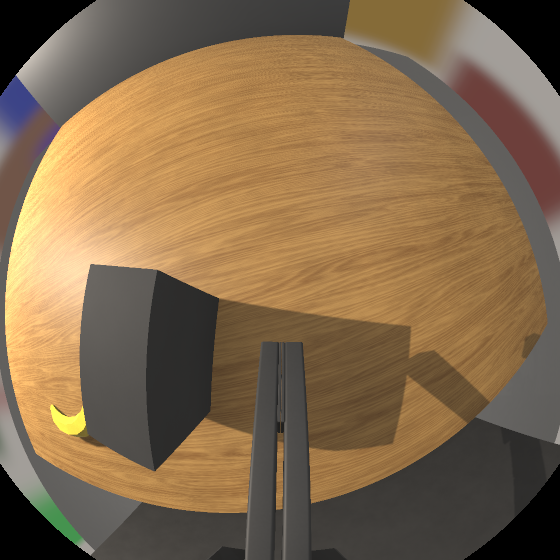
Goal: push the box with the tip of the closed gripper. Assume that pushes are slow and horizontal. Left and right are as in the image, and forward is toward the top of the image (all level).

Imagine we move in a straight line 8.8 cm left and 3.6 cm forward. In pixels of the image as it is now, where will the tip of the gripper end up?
(132, 278)

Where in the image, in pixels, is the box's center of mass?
(156, 359)

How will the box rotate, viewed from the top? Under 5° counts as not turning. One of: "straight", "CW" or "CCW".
CCW
